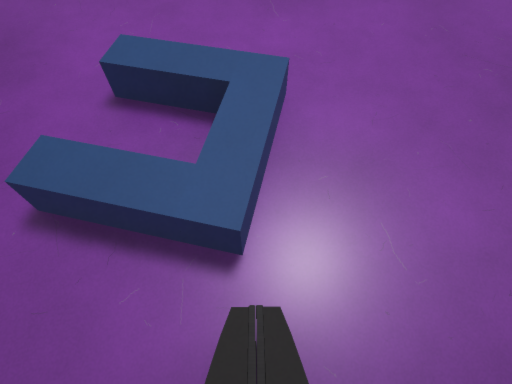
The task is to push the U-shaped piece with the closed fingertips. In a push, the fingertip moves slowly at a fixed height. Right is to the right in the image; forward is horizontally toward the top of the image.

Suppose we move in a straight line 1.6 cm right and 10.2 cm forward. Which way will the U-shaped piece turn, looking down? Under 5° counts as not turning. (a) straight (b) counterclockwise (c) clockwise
a
